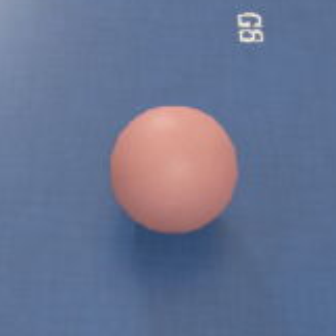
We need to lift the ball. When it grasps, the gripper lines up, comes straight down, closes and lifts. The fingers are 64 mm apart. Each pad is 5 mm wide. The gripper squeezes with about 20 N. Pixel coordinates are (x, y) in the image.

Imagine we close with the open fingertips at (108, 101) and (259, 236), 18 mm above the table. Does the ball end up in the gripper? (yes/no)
yes
